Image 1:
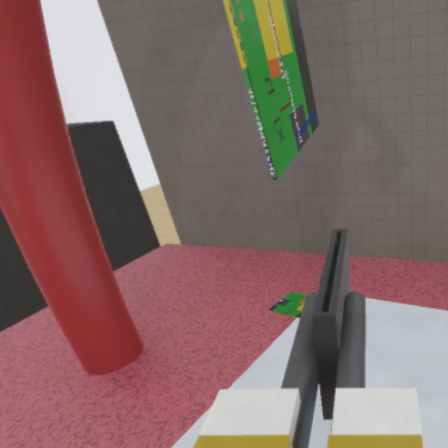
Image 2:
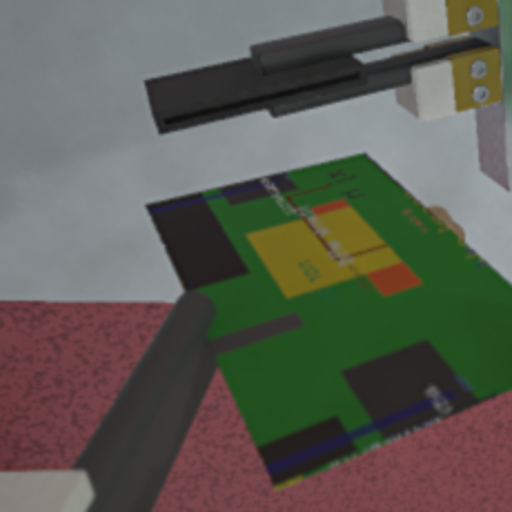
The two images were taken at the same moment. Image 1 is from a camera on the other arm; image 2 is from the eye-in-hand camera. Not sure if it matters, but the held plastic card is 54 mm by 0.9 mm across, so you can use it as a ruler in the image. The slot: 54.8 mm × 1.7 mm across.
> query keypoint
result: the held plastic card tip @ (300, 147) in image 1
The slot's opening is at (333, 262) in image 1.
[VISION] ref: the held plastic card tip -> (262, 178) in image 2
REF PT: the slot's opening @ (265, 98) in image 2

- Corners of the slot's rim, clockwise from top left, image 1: (337, 231), (341, 231), (328, 309), (321, 309)
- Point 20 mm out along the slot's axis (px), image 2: (281, 119)
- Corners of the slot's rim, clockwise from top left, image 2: (165, 119), (357, 74), (358, 79), (167, 125)
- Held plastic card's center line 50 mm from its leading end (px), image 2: (349, 288)
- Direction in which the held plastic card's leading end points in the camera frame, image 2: [-0.49, -0.51, 0.71]
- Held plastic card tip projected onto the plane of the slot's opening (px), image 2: (238, 136)
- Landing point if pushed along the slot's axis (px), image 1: (311, 250)

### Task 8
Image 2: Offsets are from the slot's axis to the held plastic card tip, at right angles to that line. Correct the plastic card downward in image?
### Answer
No

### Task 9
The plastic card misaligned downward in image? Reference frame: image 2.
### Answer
Yes

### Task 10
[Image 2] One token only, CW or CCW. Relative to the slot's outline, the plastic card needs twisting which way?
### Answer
CCW

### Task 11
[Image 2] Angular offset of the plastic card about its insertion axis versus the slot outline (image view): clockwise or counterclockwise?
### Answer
clockwise

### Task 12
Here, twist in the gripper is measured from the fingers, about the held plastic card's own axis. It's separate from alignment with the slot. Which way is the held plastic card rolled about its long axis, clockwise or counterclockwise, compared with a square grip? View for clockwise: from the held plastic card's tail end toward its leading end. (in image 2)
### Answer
Clockwise

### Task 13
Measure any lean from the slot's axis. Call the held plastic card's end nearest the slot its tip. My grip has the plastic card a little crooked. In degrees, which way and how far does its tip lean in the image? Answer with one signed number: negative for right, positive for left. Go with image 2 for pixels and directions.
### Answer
7°

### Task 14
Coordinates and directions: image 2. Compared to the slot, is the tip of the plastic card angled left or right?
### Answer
Left.

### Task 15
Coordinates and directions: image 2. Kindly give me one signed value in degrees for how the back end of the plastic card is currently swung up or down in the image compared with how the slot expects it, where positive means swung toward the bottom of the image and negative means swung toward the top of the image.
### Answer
+5°

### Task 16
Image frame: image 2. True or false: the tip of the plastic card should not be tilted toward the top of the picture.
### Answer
True

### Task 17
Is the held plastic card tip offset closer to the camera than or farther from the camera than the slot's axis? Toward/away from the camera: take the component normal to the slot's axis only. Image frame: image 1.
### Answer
Farther

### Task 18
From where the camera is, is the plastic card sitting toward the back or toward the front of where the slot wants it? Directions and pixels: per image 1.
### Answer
back

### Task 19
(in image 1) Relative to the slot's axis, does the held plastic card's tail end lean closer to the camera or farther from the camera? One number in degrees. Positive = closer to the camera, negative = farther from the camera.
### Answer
5

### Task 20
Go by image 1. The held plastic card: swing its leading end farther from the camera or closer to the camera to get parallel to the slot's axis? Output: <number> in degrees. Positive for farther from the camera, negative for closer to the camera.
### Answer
-5
